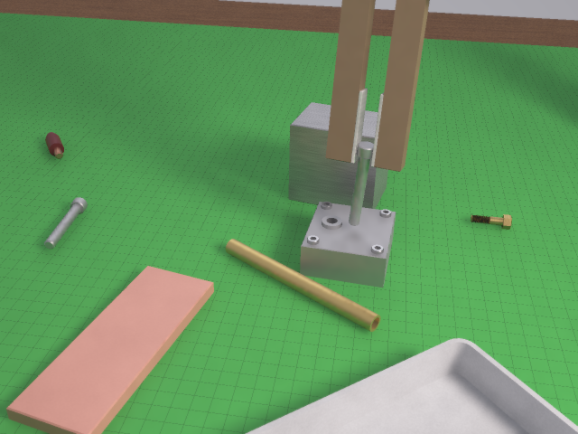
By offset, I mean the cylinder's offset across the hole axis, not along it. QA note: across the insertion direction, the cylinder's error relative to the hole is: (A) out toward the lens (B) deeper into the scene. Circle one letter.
A
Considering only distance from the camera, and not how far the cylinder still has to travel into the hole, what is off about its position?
It is too close to the camera
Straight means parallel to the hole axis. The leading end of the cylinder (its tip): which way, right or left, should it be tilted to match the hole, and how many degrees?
Right, 4°
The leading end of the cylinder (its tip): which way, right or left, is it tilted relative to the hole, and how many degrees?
Left, 4°
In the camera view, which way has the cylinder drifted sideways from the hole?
To the right
